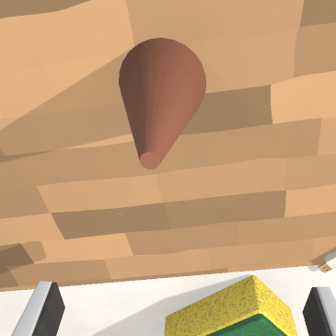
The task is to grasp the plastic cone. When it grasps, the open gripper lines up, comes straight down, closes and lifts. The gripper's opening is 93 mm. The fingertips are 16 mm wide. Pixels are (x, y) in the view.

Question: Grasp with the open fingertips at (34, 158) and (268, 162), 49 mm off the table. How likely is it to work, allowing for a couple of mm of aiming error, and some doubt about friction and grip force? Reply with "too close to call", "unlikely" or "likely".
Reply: too close to call
